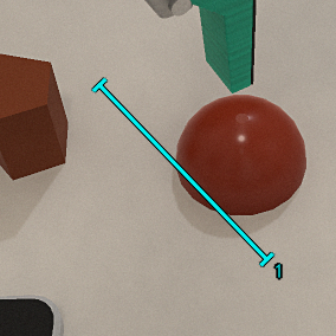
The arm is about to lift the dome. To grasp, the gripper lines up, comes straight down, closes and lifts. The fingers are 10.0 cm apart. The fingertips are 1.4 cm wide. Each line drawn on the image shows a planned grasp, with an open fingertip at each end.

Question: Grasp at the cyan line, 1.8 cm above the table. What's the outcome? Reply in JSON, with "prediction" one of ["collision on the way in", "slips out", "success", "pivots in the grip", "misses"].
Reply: {"prediction": "misses"}
